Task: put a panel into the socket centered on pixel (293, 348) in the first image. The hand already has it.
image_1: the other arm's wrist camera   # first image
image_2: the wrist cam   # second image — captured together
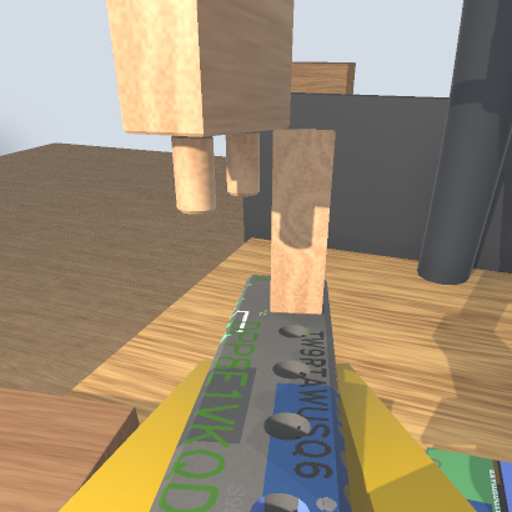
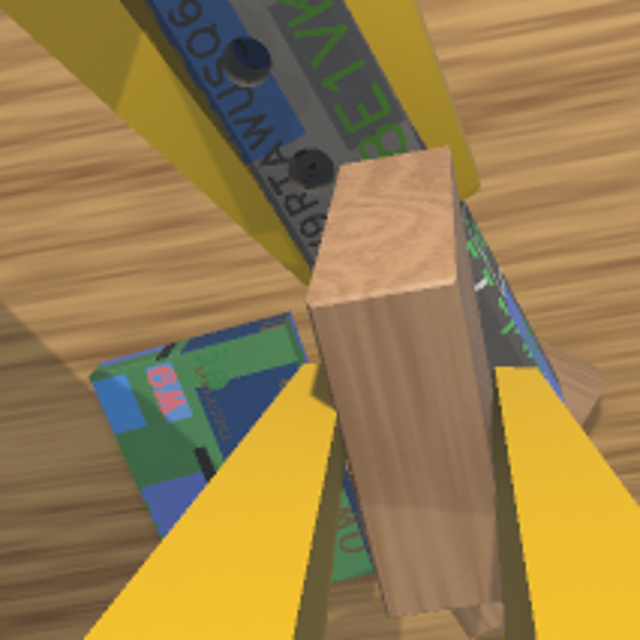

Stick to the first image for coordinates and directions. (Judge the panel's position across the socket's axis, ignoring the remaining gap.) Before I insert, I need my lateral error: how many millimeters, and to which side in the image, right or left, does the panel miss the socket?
13.7 mm, left
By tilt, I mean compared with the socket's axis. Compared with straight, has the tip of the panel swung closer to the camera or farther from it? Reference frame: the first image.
farther
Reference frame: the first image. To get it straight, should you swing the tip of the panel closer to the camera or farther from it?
closer
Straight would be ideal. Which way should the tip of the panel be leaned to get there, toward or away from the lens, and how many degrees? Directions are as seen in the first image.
Toward the lens, 2°
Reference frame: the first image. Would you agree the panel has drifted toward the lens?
No
